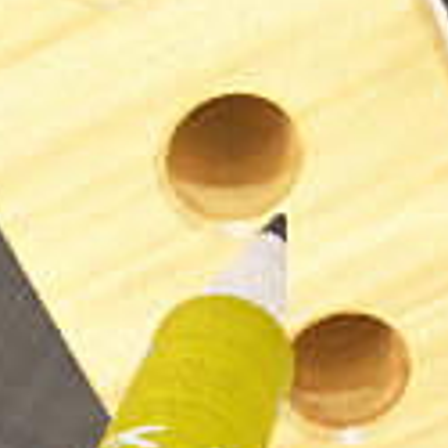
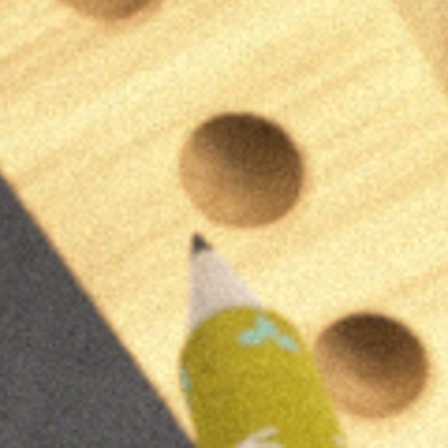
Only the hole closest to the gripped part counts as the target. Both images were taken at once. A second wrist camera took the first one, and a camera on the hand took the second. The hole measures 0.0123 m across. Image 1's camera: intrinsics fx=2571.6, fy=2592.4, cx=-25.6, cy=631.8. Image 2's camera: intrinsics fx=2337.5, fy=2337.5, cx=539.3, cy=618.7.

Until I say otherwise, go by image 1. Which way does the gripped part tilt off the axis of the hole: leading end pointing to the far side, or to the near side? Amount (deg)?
far side, 5°
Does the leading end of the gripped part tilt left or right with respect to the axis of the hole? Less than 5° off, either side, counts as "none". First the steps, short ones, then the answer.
Leading end at x=281, y=218
30 mm back along its center line: x=213, y=380
If it were straight, that would be at x=320, y=390
The difference has a component of 102.7 px left
At about 13.47 px/mm, that's 102.7 / 13.47 = 7.6 mm
Its tail end leans asin(7.6 / 30) = 15° that way, so its leading end points right
So: right
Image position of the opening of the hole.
x=235, y=163
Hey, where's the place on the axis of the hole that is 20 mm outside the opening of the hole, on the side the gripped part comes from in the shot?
x=256, y=263
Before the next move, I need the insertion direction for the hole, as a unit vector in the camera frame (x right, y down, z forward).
[0.00, -0.56, 0.83]
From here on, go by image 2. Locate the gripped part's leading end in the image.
x=196, y=237
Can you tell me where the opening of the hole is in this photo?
x=239, y=176
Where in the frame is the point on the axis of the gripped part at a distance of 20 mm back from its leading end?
x=230, y=331
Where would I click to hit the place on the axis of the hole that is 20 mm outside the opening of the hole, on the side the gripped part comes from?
x=216, y=262
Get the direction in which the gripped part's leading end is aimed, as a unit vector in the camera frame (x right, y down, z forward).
[-0.27, -0.53, 0.80]
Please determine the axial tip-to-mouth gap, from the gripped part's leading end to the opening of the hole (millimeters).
13.0 mm
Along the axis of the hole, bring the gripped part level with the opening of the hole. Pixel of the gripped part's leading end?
x=212, y=182
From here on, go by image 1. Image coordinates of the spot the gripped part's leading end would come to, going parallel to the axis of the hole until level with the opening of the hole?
x=266, y=156
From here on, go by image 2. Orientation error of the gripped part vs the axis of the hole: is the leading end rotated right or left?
left
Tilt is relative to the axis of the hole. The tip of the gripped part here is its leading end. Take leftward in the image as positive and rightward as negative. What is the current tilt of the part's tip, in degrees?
15°
